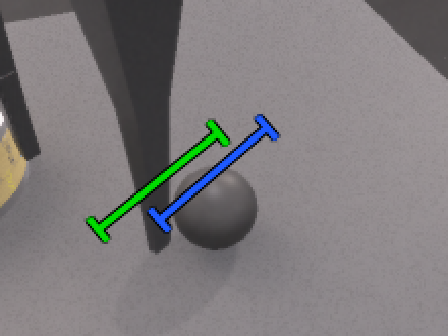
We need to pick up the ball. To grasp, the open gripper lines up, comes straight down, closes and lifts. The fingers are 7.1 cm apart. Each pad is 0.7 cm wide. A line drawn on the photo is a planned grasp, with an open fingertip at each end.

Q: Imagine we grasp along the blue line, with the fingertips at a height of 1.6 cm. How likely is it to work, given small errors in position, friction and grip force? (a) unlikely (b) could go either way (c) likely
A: a
